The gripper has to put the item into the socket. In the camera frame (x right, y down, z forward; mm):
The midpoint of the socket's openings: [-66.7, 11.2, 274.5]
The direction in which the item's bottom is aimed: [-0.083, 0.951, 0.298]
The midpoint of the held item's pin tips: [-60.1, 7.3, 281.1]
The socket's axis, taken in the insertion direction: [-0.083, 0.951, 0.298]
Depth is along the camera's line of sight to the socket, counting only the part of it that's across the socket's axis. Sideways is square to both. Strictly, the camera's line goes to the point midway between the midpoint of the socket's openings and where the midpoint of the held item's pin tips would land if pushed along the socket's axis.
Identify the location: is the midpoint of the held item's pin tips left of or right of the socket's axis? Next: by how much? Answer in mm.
right, 7.8 mm
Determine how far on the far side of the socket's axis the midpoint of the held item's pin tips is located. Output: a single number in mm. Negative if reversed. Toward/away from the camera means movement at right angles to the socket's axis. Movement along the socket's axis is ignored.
6.0
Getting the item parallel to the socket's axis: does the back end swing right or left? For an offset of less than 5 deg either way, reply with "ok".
ok
